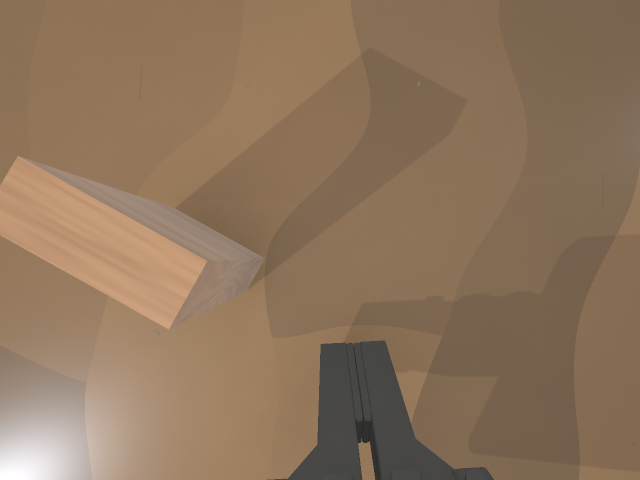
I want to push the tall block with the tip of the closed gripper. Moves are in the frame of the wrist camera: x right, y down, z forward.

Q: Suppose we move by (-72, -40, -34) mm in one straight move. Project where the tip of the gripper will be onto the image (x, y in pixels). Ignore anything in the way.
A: (49, 227)

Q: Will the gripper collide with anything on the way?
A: Yes
